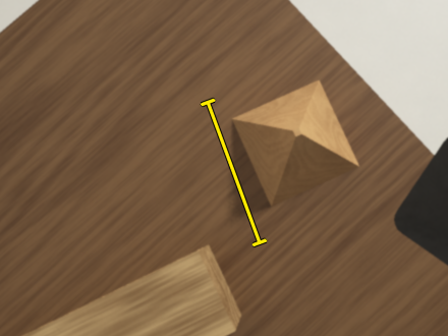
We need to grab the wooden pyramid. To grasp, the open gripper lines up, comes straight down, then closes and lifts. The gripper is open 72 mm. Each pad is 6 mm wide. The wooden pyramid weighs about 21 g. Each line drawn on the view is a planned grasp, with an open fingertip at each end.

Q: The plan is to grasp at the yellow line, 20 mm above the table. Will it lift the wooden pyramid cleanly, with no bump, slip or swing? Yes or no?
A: No
